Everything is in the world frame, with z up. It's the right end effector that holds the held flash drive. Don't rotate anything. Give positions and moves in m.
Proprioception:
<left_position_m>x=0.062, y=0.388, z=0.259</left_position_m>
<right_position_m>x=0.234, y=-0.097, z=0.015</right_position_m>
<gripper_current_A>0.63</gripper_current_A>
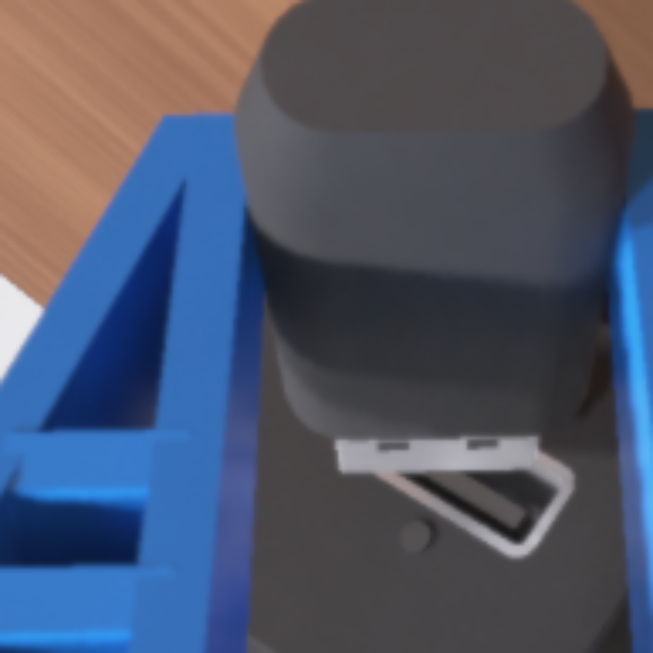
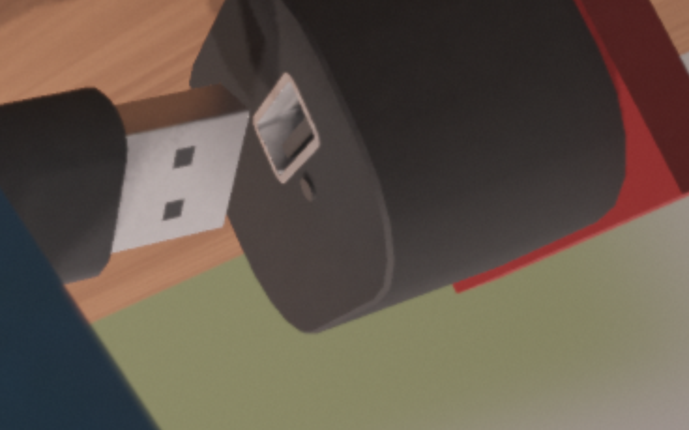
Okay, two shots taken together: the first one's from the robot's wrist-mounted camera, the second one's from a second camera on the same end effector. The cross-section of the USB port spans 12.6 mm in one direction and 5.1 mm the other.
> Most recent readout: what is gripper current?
0.63 A
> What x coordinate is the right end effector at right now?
0.234
